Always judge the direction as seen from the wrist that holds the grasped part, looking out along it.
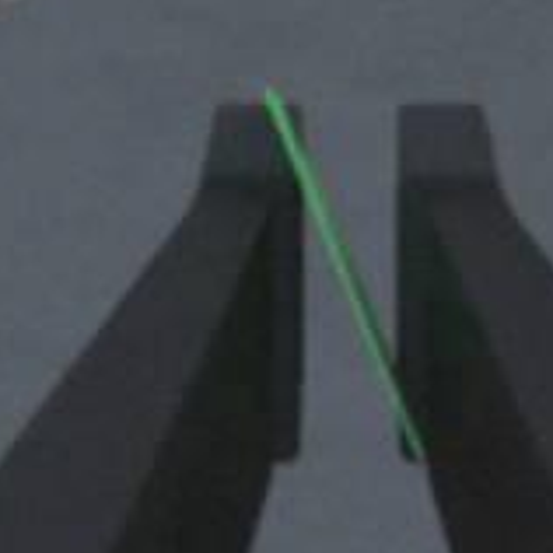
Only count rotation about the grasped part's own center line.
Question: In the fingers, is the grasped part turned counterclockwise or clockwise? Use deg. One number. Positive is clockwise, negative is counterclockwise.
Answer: -22.8
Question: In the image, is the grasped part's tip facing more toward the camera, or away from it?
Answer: Away
